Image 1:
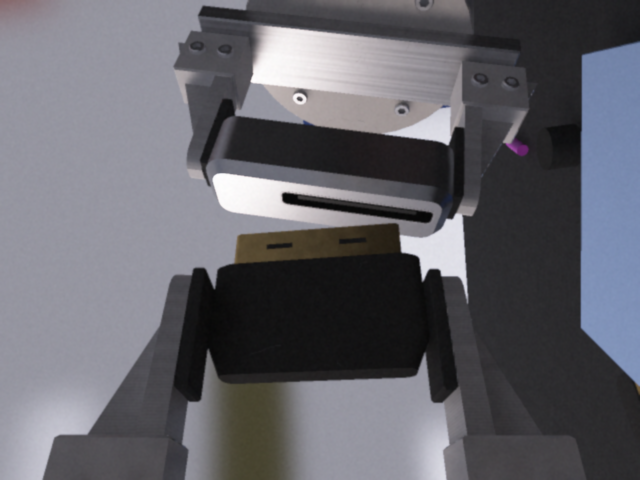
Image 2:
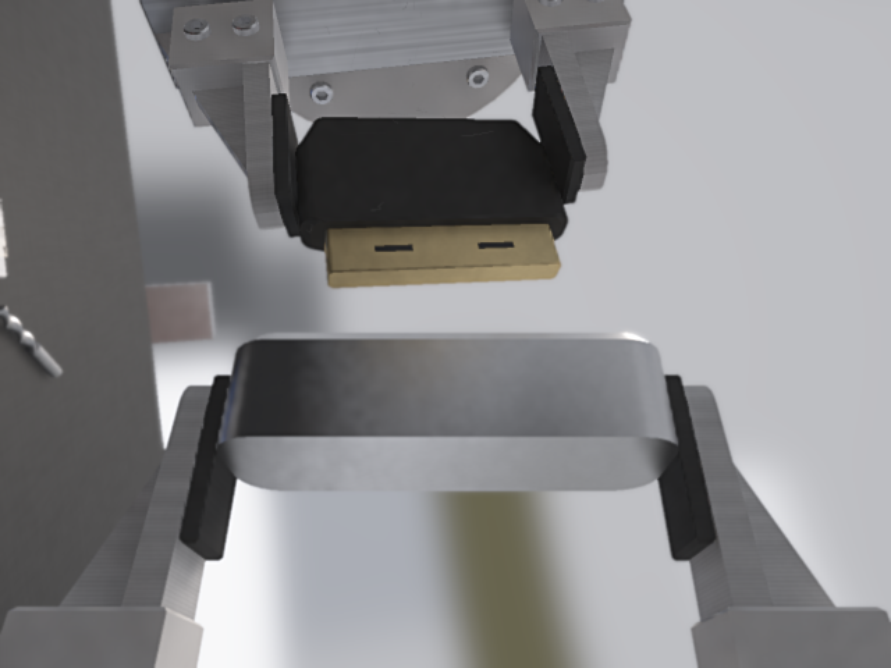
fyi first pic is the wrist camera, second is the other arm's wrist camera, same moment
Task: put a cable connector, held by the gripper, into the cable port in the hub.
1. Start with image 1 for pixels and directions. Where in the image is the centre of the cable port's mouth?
(356, 207)
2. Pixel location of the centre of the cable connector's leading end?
(317, 233)
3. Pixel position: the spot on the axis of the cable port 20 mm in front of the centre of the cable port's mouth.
(344, 284)
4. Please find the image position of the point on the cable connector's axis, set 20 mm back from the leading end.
(316, 321)
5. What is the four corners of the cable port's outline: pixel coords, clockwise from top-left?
(281, 191), (434, 212), (429, 223), (282, 203)
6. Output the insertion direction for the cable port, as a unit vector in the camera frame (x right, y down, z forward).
[0.16, -0.84, 0.51]
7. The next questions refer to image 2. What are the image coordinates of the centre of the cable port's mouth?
(396, 355)
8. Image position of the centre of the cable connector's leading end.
(447, 276)
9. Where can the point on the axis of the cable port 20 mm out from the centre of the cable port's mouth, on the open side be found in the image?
(401, 245)
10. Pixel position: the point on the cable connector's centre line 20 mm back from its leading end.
(428, 177)
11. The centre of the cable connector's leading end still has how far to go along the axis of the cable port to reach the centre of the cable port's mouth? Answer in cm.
1.09 cm
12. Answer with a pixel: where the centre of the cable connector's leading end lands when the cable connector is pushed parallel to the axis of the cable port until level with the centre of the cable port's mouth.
(447, 340)
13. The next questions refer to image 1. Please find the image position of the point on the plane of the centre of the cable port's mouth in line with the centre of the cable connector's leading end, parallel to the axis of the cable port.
(325, 193)
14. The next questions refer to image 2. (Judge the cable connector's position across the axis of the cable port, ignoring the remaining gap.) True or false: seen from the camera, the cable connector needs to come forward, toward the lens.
False
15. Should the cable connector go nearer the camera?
No
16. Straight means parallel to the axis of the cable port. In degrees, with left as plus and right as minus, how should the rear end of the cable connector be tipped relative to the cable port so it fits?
-9°
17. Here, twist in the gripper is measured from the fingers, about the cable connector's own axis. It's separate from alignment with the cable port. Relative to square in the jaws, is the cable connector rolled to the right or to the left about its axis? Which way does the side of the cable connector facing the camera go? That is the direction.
Right
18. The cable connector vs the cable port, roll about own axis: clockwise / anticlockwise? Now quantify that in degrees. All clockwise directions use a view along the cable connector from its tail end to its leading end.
8° anticlockwise
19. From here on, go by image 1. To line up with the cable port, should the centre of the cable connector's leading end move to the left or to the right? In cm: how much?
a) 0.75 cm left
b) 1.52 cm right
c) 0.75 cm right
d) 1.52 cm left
c
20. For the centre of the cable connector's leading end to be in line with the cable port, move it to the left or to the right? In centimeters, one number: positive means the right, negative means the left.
0.75
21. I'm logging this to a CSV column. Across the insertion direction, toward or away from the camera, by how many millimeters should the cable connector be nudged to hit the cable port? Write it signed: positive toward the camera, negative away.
-3.6
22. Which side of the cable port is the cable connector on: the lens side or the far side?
the lens side
